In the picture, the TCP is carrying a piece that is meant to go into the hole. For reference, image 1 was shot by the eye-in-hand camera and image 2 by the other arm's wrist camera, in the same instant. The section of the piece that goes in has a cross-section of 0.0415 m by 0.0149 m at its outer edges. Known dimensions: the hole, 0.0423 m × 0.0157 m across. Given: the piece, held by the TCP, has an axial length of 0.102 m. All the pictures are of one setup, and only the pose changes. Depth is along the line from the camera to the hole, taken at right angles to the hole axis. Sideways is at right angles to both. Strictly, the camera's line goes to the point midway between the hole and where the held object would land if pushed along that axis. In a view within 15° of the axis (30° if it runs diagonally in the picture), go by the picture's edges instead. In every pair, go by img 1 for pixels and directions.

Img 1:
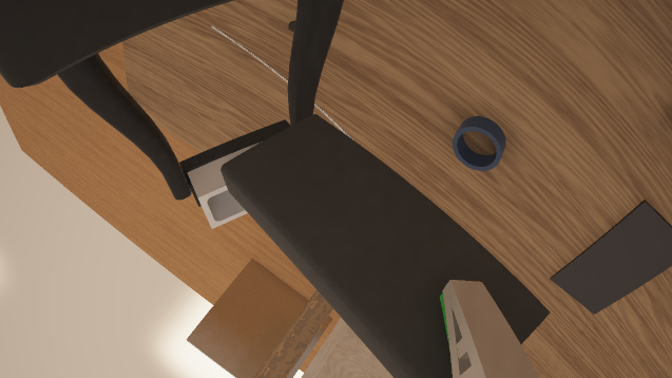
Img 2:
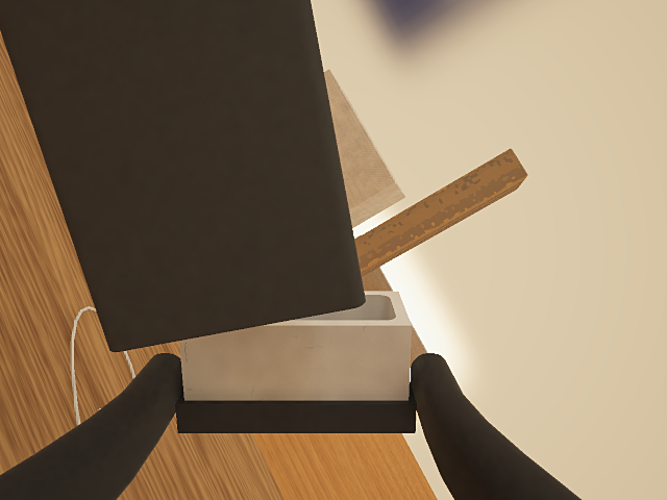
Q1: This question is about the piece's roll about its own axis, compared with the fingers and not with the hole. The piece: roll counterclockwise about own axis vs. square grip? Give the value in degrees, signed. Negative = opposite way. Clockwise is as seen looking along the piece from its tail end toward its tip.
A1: 12
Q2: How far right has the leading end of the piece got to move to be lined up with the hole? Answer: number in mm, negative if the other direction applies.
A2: -13.3
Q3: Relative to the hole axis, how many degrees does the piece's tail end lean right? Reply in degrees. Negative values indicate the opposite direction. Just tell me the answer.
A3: 11
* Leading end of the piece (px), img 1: (273, 152)
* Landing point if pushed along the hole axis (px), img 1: (264, 139)

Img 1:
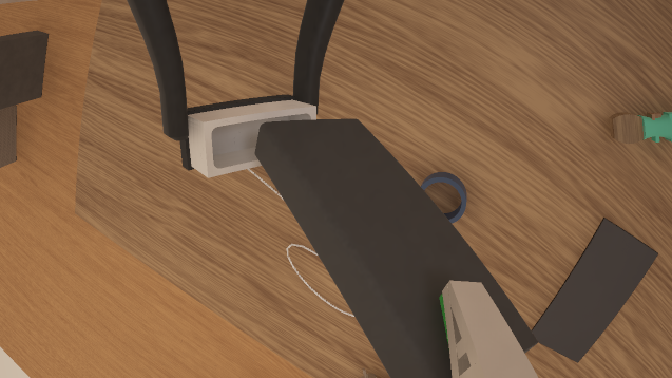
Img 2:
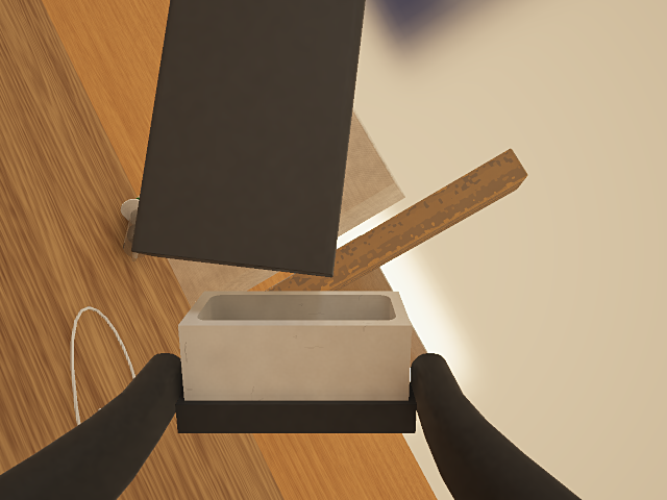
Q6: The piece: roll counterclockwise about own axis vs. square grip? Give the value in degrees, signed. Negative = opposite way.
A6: -9
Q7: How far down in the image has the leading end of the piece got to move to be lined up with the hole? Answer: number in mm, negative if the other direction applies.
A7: 7.1
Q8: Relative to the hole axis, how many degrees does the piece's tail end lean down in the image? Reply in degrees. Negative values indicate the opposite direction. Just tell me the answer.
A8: 21
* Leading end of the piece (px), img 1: (309, 136)
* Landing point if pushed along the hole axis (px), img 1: (293, 130)

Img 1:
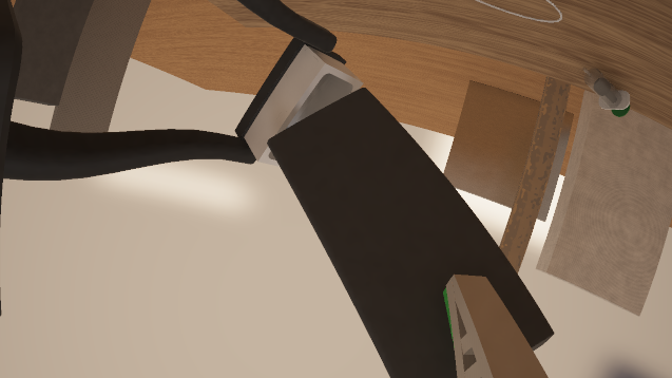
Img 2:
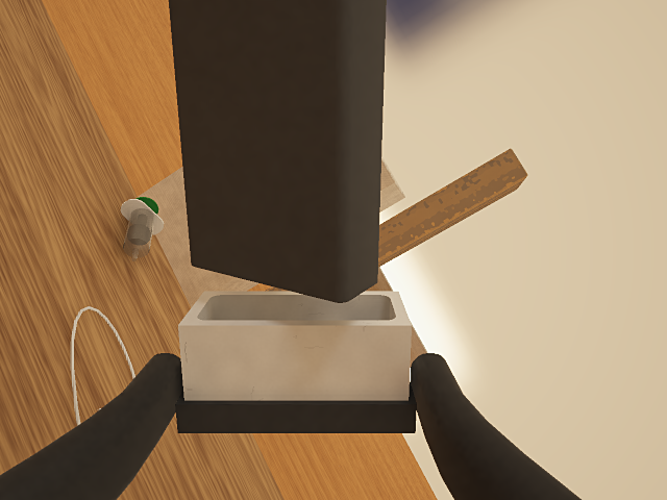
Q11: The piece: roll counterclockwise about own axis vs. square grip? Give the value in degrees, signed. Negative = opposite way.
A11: 27
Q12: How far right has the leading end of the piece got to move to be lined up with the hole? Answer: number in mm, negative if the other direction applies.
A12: -2.8
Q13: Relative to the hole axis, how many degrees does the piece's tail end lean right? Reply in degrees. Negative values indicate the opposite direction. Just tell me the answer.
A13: -1
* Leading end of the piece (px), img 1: (322, 125)
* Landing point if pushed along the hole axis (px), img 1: (312, 113)

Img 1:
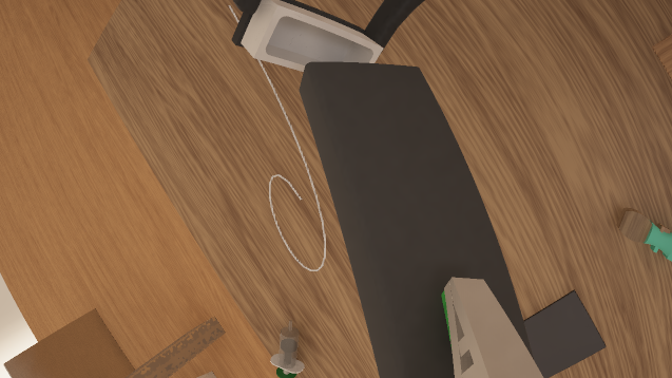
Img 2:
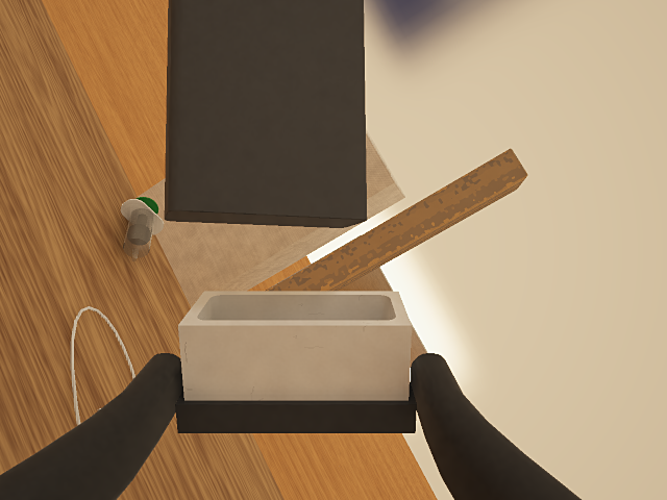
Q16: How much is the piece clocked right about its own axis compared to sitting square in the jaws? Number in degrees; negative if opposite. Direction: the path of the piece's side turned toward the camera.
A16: 2
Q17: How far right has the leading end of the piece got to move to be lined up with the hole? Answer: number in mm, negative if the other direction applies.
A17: -1.6
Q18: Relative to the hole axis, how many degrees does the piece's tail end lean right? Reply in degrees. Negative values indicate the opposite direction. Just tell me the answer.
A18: -18
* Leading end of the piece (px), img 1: (361, 78)
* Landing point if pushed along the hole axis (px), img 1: (335, 56)

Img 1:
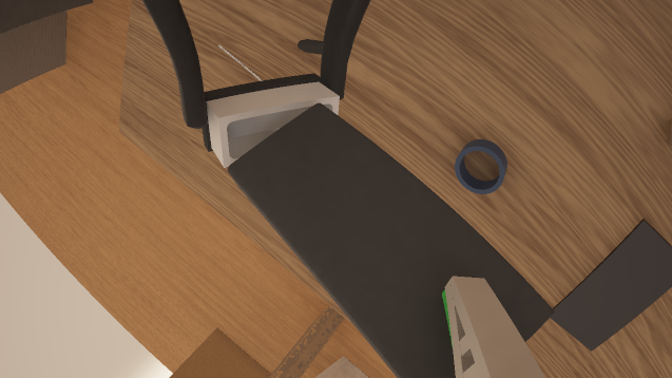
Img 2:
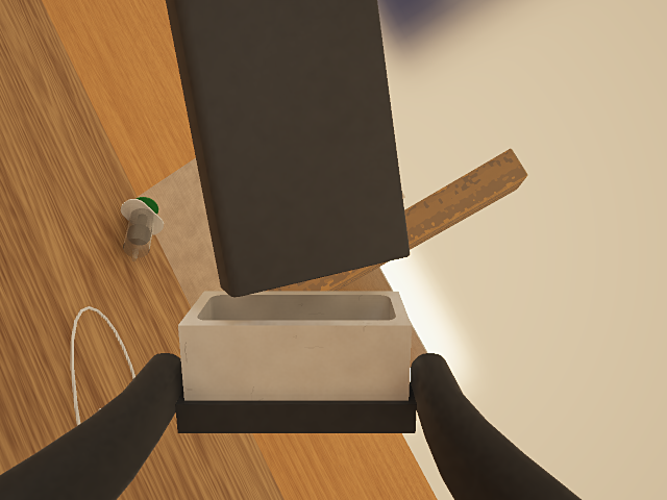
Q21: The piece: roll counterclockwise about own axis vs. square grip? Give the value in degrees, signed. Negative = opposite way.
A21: 23
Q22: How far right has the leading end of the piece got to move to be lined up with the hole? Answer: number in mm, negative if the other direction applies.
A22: 4.6
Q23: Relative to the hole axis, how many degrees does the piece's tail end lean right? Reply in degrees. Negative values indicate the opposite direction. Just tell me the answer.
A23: 4
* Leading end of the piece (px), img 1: (280, 145)
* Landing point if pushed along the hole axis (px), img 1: (272, 137)

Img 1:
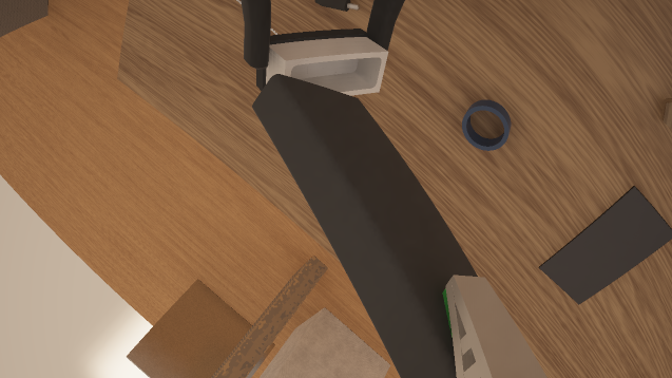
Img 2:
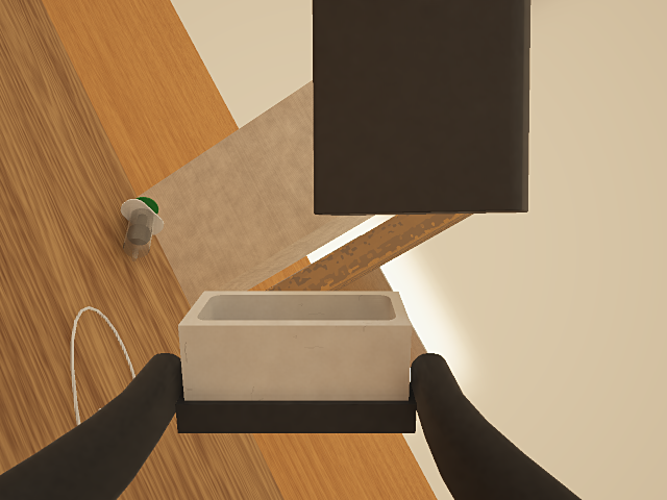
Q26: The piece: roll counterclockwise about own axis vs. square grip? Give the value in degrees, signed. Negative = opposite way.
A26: -27
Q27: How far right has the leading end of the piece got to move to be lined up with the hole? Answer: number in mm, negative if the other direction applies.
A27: 14.1
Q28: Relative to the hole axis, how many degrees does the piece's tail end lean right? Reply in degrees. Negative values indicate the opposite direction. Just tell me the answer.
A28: -8
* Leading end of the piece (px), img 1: (309, 102)
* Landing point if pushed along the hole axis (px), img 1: (282, 75)
